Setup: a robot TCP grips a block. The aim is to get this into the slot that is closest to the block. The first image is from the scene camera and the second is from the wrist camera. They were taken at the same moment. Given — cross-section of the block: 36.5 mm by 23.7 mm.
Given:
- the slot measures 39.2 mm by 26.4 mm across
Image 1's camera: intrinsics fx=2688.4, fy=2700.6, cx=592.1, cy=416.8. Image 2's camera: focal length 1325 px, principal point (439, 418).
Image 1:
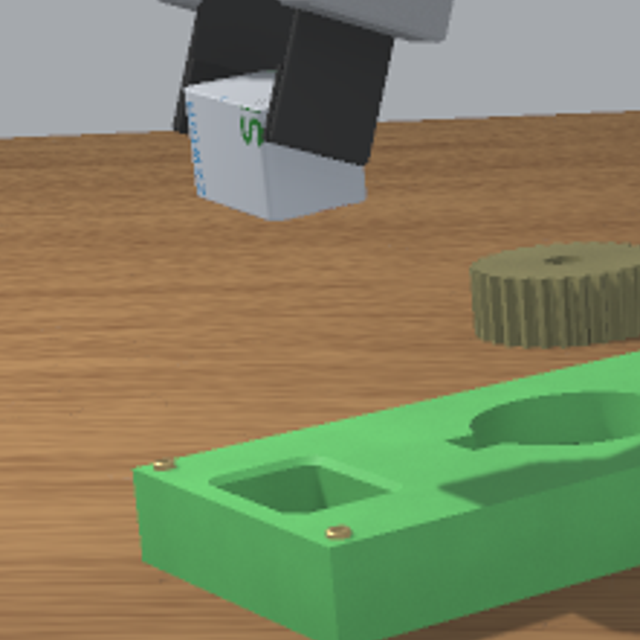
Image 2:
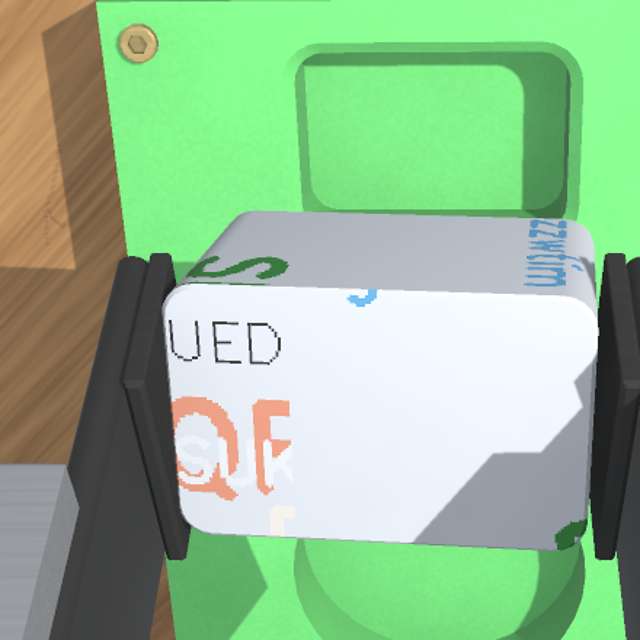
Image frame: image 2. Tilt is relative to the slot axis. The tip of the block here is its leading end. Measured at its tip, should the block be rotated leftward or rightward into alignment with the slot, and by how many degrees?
Leftward, 4°
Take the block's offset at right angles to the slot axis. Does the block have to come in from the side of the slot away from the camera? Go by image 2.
Yes
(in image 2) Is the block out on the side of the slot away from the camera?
Yes
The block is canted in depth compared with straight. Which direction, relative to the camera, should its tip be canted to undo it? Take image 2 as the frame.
Toward the camera
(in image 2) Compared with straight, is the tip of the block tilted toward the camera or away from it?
The tip is tilted 2° away from the camera.
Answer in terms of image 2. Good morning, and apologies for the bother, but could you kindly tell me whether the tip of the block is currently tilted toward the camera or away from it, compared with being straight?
Away
